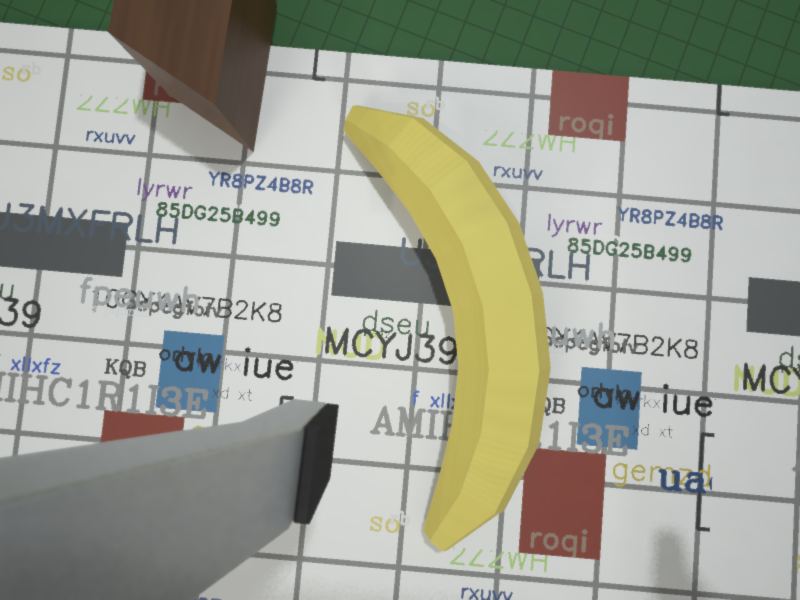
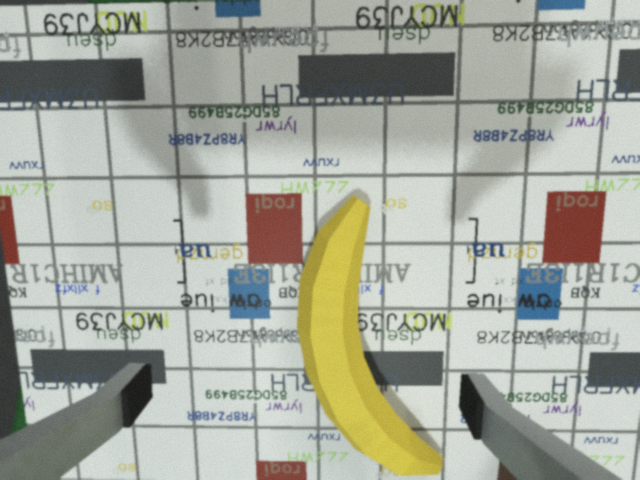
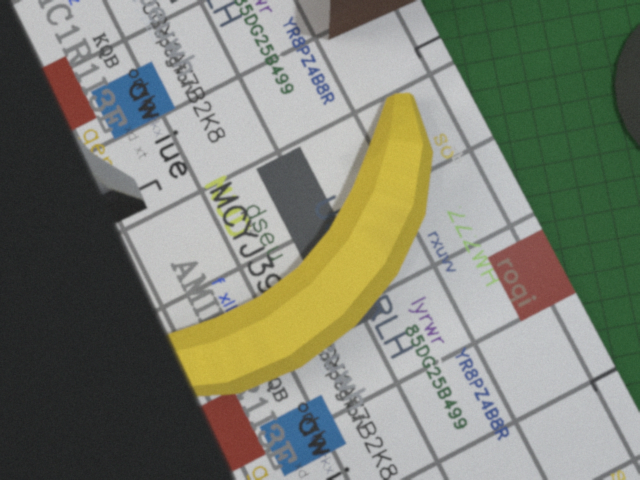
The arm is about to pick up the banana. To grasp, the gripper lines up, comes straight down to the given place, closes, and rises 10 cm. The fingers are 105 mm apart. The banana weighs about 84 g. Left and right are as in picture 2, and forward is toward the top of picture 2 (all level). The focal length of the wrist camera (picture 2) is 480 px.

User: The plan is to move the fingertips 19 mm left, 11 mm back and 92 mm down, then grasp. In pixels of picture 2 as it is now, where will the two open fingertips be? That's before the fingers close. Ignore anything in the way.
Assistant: [184, 318] and [379, 323]

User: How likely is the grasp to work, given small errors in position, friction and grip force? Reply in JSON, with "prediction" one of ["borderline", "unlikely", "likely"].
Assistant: {"prediction": "likely"}
